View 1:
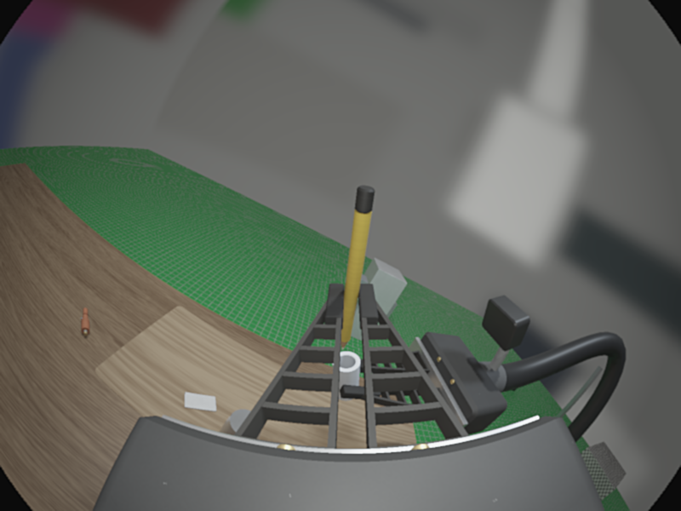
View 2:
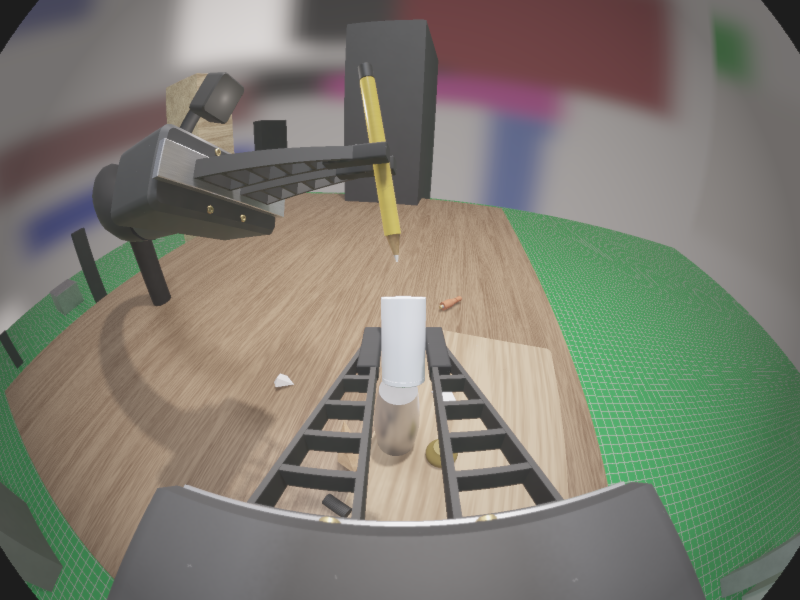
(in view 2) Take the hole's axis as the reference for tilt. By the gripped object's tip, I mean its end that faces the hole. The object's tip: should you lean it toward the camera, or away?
toward
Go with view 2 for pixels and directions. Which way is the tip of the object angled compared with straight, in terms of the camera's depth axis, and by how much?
Away from the camera, 4°
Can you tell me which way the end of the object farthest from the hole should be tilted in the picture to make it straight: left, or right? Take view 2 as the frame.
Right
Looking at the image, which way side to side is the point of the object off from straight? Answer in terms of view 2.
Right
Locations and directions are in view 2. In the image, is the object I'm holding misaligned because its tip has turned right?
Yes
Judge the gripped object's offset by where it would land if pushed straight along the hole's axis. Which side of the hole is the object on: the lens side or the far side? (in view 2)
the far side
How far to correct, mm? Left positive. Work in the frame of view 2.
-3 mm
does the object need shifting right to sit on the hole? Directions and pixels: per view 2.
yes
